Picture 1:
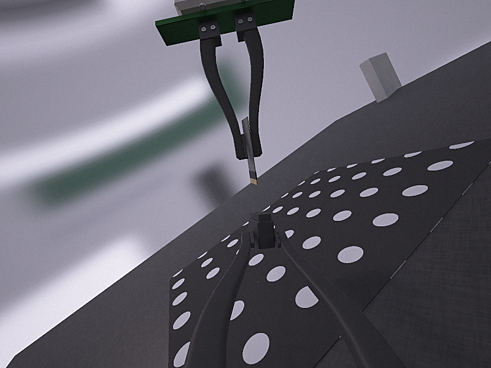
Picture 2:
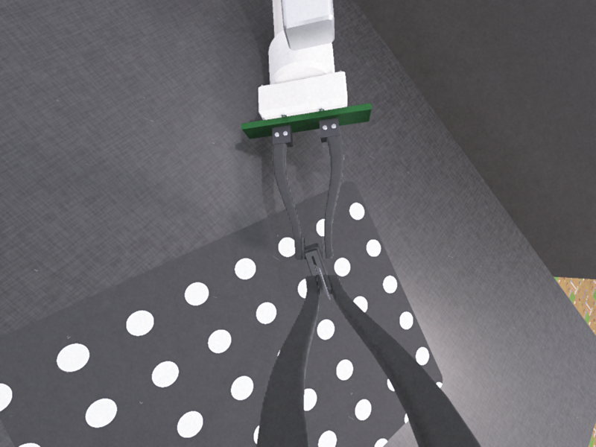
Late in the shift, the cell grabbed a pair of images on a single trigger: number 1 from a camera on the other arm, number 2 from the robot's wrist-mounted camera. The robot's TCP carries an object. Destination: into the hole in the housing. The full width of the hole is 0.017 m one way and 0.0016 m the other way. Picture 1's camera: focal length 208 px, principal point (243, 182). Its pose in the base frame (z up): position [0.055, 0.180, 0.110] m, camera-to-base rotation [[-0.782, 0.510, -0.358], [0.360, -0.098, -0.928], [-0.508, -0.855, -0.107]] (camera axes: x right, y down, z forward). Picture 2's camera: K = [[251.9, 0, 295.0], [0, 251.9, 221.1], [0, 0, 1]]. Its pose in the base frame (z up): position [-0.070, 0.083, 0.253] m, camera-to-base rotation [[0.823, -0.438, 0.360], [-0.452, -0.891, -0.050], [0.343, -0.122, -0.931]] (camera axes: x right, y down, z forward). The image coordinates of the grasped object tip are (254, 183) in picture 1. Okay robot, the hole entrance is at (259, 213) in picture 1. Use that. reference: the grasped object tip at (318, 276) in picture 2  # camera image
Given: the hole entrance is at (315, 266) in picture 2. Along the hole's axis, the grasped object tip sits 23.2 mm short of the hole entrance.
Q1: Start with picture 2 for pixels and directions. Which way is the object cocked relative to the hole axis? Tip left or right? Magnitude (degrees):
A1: Left, 3°
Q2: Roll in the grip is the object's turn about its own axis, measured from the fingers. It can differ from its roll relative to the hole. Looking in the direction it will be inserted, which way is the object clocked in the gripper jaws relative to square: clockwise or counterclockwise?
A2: Counterclockwise
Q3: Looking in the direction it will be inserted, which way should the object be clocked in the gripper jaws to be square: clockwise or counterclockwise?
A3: Clockwise
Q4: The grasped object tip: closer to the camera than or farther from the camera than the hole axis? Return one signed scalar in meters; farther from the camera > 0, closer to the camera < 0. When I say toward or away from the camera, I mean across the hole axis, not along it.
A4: 0.0006
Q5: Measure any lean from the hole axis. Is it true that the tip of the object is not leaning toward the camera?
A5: Yes
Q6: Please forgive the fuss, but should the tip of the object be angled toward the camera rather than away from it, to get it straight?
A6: Yes
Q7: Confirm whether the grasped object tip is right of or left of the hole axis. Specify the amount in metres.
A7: Right, 0.0028 m
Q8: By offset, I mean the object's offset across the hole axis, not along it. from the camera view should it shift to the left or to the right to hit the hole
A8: to the left
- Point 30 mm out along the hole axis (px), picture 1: (257, 174)
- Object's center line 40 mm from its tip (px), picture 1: (246, 132)
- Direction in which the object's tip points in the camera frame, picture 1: [0.15, 0.98, 0.16]
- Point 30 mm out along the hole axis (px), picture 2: (314, 278)
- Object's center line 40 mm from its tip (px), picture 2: (323, 282)
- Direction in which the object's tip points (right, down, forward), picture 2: [0.03, 0.14, 0.99]
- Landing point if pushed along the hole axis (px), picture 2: (319, 267)
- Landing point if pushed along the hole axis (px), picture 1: (256, 213)
